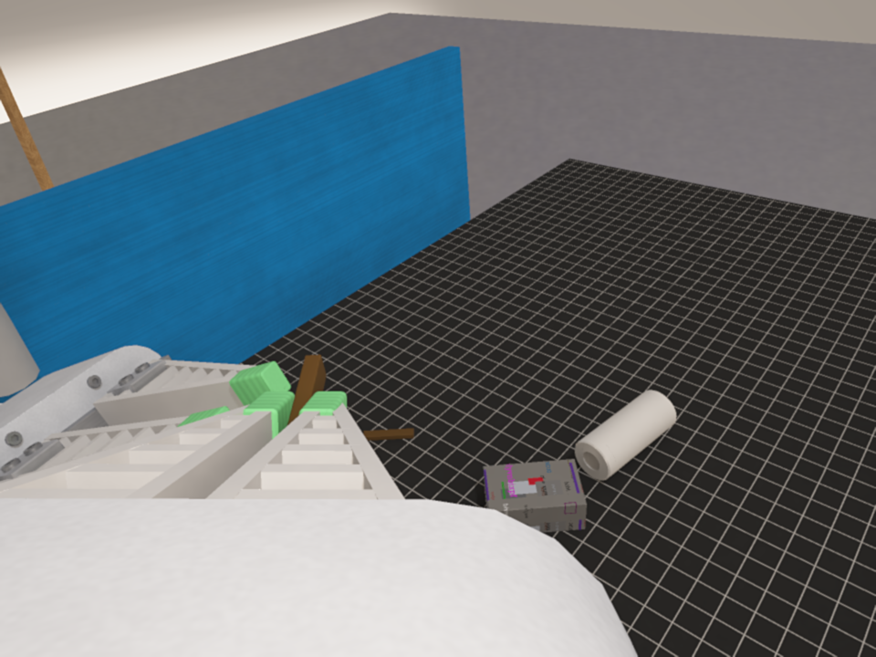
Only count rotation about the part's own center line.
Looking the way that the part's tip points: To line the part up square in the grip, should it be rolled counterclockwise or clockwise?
Clockwise
